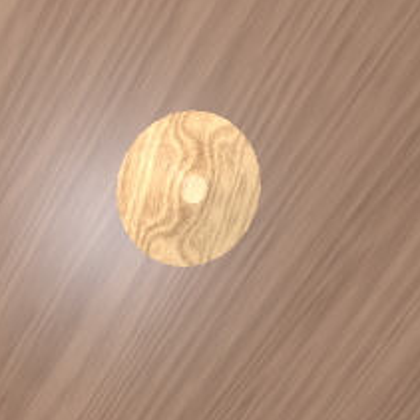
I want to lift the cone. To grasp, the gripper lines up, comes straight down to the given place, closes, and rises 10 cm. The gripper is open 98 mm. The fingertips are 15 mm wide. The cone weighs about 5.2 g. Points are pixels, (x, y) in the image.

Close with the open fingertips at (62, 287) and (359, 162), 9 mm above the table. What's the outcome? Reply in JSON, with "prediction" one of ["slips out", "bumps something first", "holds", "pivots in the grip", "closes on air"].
{"prediction": "slips out"}
